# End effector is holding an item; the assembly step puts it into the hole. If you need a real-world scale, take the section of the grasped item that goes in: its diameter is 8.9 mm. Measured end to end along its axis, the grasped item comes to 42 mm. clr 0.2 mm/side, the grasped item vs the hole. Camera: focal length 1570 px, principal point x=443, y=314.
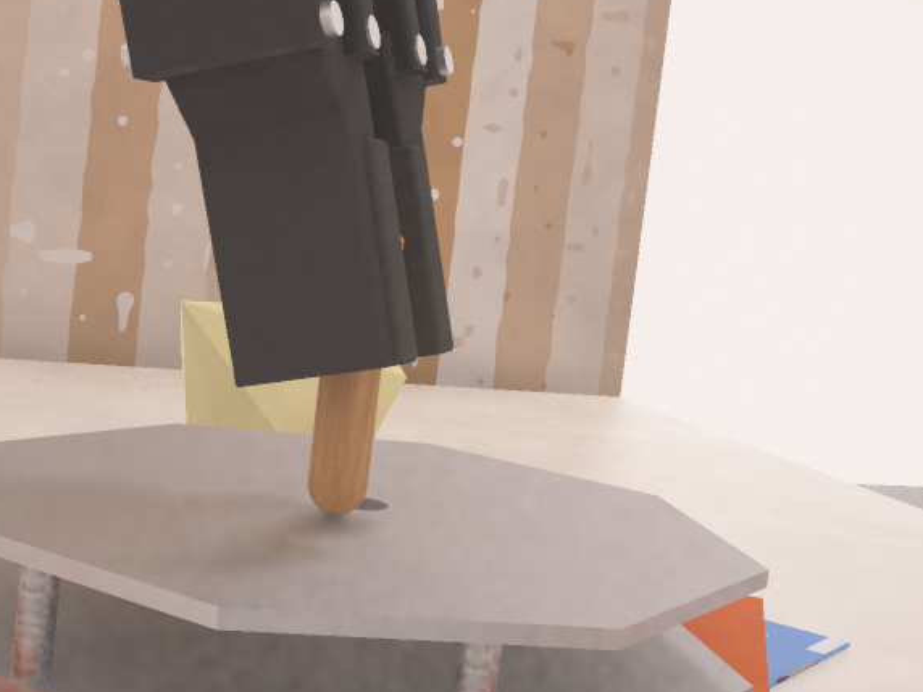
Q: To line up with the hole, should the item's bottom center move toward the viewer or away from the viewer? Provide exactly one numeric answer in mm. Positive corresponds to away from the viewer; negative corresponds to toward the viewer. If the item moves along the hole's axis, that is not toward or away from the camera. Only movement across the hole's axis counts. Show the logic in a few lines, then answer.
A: Bottom at x=334, y=513, hole at x=358, y=503
Gap along the axis ≈ 0.1 mm
Pushed straight in, it lands at x=334, y=514
Its miss has a component of 13.6 px toward the viewer
Scale that way ≈ 1.45 px/mm
Offset = 13.6 / 1.45 = 9.4 mm
So: 9.4
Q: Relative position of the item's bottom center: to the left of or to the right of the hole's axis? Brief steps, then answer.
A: Bottom at x=334, y=513, hole at x=358, y=503
Gap along the axis ≈ 0.1 mm
Pushed straight in, it lands at x=334, y=514
Its miss has a component of 22.7 px to the left
Scale that way ≈ 6.67 px/mm
Offset = 22.7 / 6.67 = 3.4 mm
So: left
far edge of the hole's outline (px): x=358, y=496
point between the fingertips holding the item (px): x=349, y=367
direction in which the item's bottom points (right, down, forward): [-0.12, 0.99, 0.09]
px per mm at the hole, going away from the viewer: 1.4
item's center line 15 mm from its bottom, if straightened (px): x=345, y=412
